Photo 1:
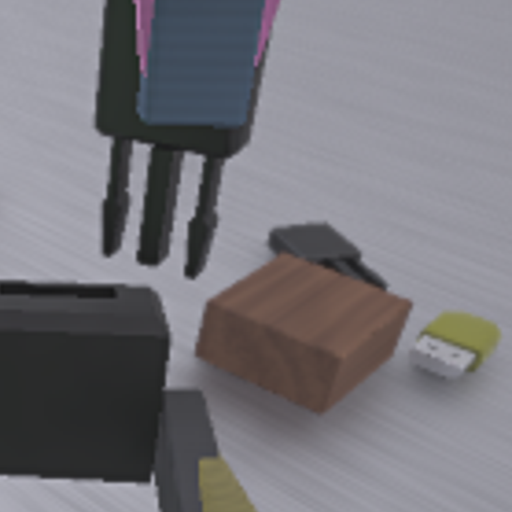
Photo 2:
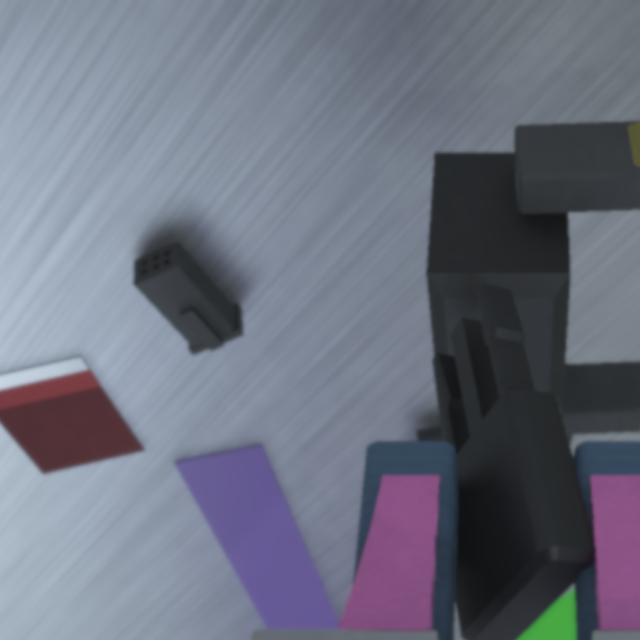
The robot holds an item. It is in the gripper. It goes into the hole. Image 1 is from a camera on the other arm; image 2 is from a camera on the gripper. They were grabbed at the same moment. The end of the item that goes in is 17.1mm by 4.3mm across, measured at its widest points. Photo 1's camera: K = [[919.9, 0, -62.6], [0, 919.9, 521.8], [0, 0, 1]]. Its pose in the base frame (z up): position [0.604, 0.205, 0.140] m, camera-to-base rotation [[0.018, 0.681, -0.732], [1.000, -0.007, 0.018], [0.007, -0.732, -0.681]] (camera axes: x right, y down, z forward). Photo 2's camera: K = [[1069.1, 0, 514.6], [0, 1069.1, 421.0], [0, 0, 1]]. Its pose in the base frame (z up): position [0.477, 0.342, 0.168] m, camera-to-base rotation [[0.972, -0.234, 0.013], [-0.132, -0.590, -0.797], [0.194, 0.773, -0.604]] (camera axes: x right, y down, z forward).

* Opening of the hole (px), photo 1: (56, 290)
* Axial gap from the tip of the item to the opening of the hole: 5 mm
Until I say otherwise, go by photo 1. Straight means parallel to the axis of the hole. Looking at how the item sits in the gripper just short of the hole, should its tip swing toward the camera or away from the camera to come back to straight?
Its tip should swing 10.3° toward the camera.
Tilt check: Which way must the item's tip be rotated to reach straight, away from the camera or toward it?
The tip must be rotated 10.3° toward the camera.
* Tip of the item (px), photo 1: (151, 262)
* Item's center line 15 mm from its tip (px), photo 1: (165, 162)
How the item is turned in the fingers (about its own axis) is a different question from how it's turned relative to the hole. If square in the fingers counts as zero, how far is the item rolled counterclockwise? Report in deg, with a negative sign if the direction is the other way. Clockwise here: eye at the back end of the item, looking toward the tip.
-27.6
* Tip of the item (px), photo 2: (470, 326)
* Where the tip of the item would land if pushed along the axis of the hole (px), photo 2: (471, 299)
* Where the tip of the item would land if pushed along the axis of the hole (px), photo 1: (148, 292)
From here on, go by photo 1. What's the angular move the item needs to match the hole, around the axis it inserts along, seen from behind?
27.6 degrees counterclockwise
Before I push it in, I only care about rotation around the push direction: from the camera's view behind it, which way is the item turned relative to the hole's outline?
Clockwise
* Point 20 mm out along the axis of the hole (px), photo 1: (66, 154)
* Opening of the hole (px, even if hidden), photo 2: (481, 367)
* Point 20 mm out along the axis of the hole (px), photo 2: (478, 485)
